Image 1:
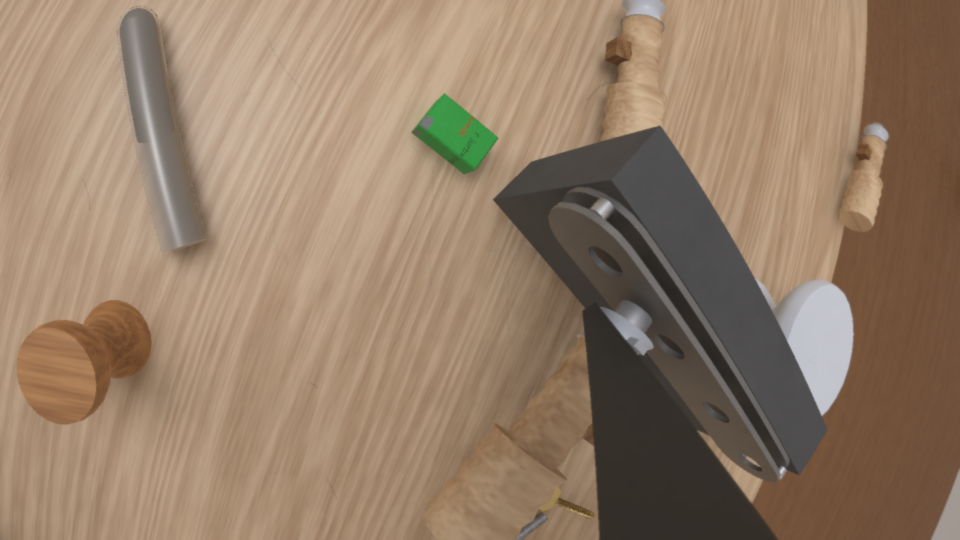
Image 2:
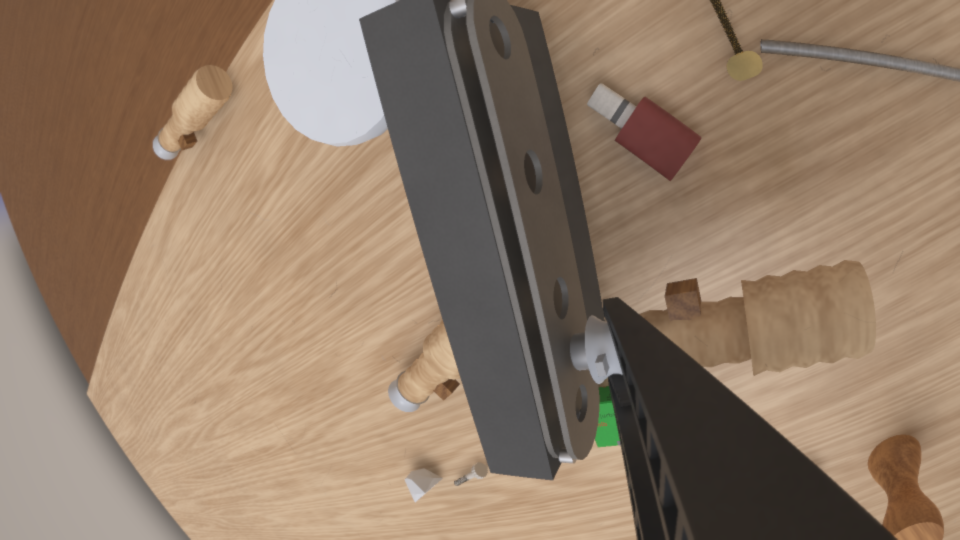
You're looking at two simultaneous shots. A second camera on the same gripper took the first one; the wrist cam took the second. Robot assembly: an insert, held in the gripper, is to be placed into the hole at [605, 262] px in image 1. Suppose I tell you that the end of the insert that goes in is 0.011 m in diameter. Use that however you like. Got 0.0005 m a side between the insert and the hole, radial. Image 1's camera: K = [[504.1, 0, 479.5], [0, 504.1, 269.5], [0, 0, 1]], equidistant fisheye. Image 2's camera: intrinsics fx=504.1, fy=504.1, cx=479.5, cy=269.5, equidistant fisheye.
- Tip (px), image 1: (637, 311)
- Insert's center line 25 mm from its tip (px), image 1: (586, 380)
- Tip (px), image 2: (576, 352)
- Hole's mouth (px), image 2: (581, 403)
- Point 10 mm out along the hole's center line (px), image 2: (612, 404)
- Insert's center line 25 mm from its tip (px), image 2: (658, 341)
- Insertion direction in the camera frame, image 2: [-0.87, 0.07, 0.49]
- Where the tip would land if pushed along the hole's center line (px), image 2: (572, 352)
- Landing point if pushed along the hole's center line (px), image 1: (639, 307)
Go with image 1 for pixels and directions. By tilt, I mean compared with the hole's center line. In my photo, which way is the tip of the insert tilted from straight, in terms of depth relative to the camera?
Toward the camera
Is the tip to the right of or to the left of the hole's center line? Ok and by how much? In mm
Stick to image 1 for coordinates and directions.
16.0 mm right
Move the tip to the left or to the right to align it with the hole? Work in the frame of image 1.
Left
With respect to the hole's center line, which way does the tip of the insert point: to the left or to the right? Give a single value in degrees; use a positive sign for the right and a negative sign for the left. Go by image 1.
-4
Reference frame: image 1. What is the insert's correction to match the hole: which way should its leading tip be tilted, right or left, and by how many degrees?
Right, 4 degrees
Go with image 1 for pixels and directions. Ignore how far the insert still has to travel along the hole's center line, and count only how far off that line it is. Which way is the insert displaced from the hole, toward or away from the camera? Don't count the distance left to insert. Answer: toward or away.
away
